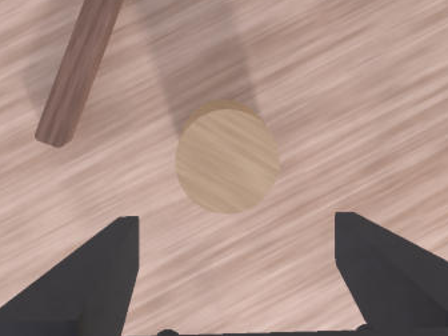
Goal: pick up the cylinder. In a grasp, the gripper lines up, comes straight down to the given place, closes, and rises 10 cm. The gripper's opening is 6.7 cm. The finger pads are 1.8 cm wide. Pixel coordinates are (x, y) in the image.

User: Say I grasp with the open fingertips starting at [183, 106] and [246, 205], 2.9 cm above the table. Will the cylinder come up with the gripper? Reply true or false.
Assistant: true
